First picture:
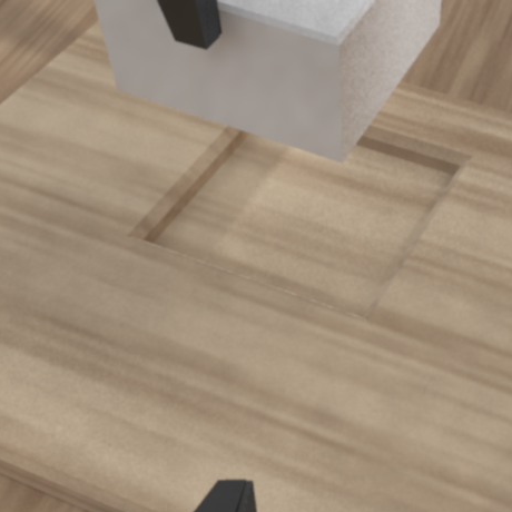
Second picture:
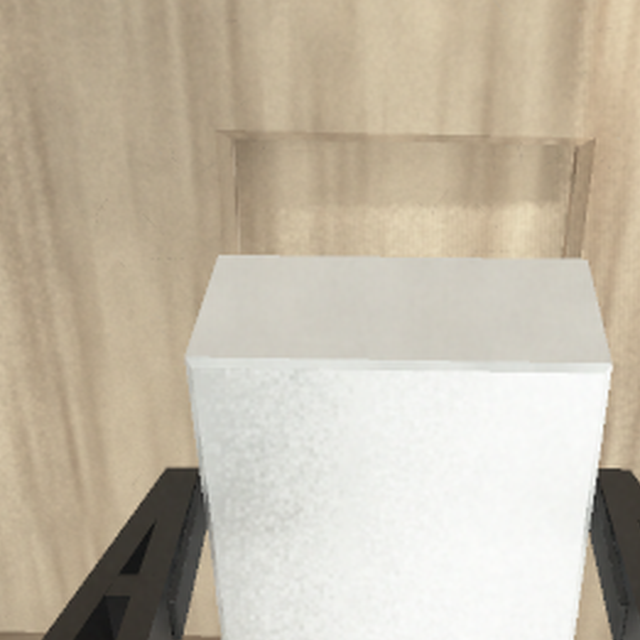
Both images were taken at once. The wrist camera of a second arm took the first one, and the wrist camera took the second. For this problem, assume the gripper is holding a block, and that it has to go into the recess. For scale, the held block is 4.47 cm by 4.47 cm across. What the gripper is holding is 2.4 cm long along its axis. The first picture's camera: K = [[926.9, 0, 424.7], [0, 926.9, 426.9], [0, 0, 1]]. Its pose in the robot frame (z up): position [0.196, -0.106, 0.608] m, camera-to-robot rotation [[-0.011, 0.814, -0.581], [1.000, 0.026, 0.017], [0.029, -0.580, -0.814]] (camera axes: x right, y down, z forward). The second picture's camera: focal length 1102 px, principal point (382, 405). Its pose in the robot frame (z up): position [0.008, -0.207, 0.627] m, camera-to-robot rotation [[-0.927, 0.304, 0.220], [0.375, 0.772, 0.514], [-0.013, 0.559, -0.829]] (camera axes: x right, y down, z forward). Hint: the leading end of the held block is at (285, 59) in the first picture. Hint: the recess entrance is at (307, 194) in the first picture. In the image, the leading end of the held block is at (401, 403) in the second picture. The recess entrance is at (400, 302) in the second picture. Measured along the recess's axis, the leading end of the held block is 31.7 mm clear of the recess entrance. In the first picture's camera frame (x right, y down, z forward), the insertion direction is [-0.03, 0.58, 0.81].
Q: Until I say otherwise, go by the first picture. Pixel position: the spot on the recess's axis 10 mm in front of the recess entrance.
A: (304, 156)
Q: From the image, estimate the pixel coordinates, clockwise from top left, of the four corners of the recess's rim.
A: (262, 98), (461, 158), (362, 310), (140, 232)
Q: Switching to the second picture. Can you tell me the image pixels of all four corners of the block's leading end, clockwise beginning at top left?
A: (226, 257), (579, 261), (550, 526), (252, 520)
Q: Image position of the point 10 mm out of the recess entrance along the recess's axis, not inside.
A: (400, 333)
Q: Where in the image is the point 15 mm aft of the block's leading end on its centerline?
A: (398, 474)
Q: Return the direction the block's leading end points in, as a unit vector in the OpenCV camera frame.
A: [0.04, -0.59, 0.81]
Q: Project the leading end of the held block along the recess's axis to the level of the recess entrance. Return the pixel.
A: (401, 290)
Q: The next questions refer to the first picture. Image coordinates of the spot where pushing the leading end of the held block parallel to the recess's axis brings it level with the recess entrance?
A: (299, 191)
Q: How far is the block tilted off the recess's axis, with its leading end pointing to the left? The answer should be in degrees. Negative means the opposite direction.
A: +1
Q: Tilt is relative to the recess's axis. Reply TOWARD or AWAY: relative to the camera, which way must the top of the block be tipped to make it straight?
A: AWAY
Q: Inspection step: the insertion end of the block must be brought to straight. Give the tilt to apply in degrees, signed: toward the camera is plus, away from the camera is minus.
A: 2°
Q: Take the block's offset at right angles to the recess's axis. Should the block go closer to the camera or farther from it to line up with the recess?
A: Closer
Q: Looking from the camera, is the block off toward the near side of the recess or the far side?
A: Far side
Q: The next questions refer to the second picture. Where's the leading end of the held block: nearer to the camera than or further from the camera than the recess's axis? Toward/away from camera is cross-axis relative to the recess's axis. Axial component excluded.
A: nearer
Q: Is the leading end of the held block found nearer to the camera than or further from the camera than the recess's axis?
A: nearer
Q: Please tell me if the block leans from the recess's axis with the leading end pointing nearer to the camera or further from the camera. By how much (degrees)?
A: 2° nearer
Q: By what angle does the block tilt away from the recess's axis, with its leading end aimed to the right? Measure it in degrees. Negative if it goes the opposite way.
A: +1
